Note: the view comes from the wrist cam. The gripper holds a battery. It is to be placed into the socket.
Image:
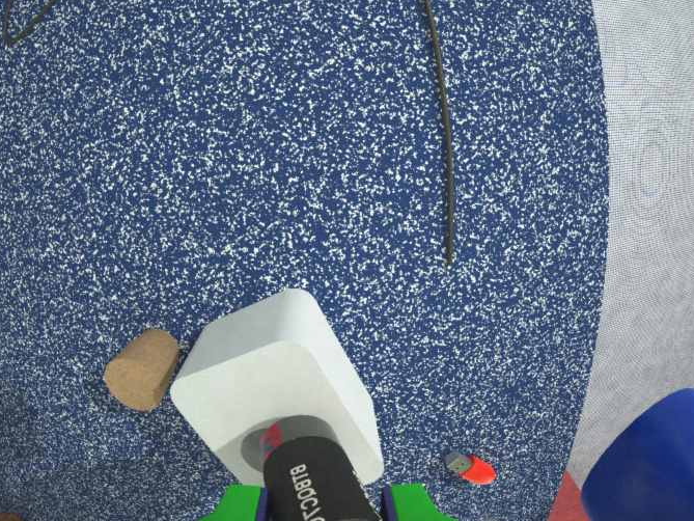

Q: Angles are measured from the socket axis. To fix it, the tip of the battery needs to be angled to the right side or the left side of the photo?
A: It needs to be angled to the right side.
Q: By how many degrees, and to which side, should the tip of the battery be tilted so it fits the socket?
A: 12° to the right
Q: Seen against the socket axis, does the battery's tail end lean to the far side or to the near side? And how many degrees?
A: 12° to the near side
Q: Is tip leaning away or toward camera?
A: away
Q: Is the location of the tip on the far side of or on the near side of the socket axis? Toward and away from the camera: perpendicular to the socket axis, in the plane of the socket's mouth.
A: near side
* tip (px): [298, 447]
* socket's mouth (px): [277, 453]
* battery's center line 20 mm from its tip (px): [311, 483]
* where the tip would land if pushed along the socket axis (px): [299, 434]
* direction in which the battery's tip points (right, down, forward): [-0.24, -0.01, 0.97]
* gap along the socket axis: 6.4 mm
